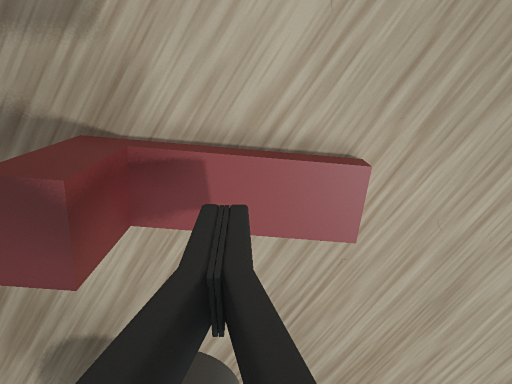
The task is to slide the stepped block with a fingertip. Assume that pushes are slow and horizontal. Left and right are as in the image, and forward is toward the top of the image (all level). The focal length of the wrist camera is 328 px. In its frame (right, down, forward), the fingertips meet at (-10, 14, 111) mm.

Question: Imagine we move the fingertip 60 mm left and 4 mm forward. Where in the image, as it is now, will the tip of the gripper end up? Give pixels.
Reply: (44, 222)

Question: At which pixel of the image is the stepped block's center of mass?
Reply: (165, 195)

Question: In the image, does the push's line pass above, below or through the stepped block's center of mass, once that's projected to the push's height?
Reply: Through it

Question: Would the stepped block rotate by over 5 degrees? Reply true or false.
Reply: false
